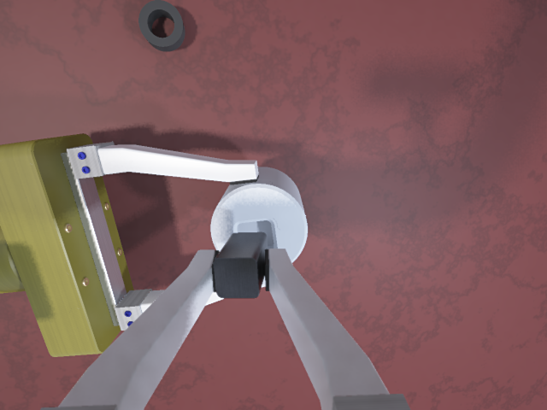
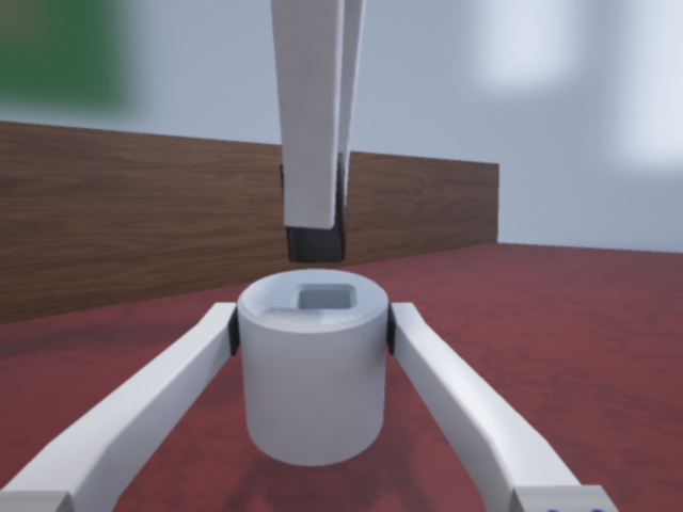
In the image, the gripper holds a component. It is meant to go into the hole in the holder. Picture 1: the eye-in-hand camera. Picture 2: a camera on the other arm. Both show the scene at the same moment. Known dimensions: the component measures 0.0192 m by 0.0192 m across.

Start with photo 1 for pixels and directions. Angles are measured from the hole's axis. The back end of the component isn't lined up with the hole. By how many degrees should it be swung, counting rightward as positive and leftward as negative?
+6.1°

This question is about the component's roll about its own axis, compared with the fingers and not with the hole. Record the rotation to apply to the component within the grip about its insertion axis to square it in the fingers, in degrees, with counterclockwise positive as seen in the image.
-3.6°

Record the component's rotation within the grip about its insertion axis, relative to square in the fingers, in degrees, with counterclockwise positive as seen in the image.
+3.6°

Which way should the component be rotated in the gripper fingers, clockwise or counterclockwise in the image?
Clockwise

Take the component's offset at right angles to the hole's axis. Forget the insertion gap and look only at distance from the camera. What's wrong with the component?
Too close to the camera.

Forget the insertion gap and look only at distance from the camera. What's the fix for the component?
Move it away from the camera.

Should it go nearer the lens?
No

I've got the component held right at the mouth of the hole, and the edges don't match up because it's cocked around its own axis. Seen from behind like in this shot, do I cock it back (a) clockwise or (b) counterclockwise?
b

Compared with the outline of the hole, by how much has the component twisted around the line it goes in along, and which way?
Clockwise, 3.6°.

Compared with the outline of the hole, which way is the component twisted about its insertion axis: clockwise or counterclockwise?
It's twisted clockwise.

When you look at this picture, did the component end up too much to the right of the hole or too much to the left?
left

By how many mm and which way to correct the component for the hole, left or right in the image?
2 mm right

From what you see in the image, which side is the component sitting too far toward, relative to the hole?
The left
